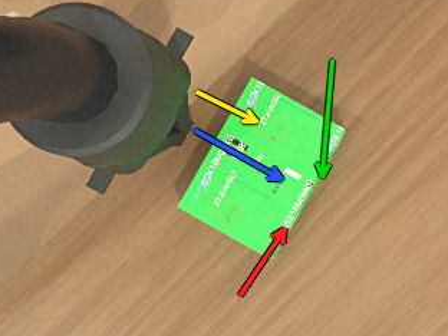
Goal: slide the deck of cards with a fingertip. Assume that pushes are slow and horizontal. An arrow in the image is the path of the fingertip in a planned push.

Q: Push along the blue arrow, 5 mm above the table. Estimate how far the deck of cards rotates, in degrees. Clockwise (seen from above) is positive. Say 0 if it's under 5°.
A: 0
